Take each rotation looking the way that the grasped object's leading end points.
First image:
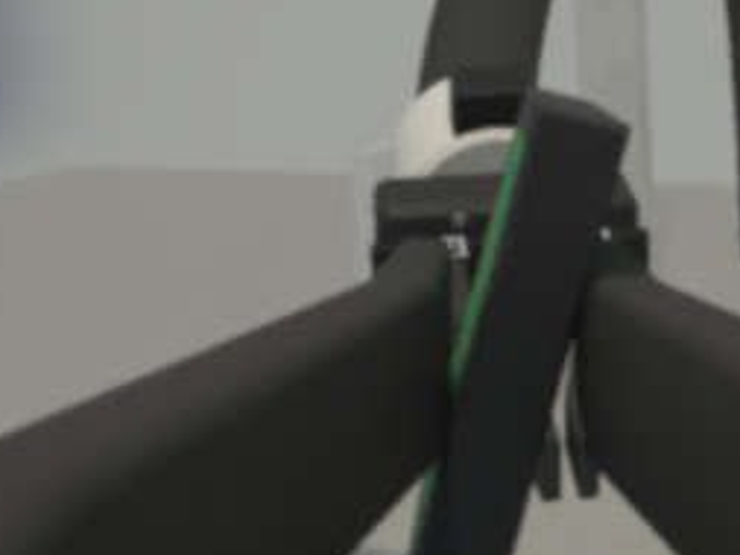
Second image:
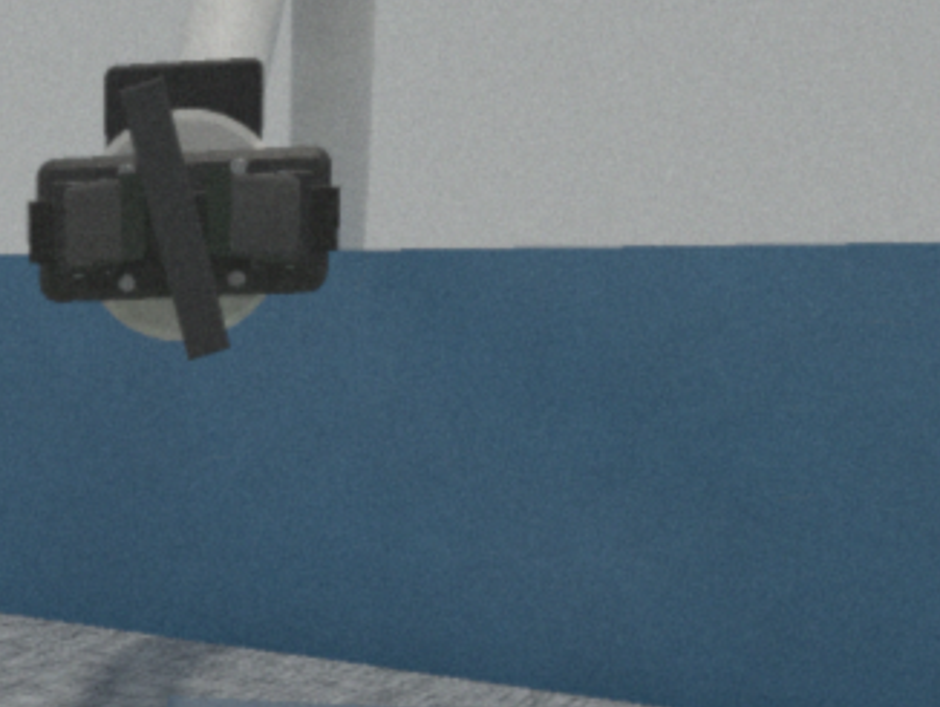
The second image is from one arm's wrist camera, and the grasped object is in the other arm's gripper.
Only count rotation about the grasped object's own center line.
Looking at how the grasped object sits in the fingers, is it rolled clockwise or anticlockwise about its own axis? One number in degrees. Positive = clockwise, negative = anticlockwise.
15
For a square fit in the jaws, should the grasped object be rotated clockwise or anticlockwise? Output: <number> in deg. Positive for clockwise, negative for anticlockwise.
-15
